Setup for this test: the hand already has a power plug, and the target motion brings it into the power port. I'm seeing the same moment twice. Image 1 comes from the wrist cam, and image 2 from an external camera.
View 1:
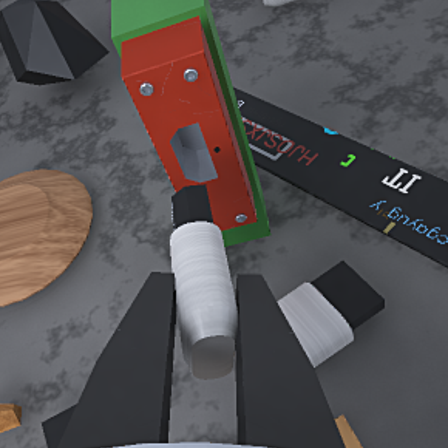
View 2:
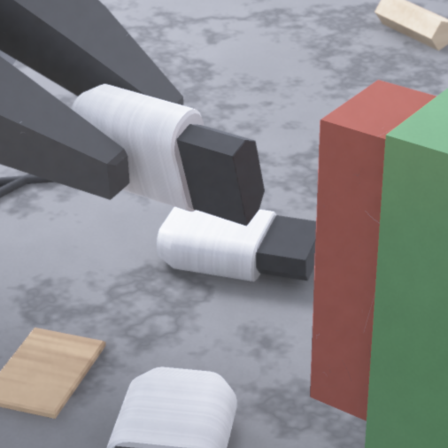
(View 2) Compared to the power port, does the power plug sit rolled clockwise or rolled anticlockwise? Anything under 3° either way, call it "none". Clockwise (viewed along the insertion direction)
clockwise

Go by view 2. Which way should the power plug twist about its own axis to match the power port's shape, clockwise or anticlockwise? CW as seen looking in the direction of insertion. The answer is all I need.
anticlockwise

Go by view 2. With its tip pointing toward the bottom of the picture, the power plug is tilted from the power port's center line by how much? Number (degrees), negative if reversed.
-2

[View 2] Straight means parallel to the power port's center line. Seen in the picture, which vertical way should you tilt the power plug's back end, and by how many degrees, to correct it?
Up, 2°

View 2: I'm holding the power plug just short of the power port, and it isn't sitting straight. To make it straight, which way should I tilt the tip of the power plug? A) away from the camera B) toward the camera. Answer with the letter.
B

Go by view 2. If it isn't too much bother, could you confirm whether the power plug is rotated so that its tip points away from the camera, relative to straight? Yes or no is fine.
Yes

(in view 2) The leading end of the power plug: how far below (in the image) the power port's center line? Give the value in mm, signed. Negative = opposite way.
-4.5

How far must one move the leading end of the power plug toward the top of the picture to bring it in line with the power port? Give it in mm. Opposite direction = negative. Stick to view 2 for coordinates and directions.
-4.5
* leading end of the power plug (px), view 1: [188, 214]
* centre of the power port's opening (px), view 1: [193, 156]
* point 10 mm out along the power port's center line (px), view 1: [195, 177]
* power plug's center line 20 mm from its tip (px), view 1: [197, 267]
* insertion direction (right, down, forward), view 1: [-0.07, -0.84, 0.53]
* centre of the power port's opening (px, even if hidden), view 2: [345, 231]
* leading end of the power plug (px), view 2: [250, 179]
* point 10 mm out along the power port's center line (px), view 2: [309, 218]
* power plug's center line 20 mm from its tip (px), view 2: [182, 158]
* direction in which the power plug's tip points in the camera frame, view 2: [0.85, 0.28, -0.44]
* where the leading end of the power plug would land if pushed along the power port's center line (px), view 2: [351, 213]
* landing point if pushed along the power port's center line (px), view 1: [182, 149]
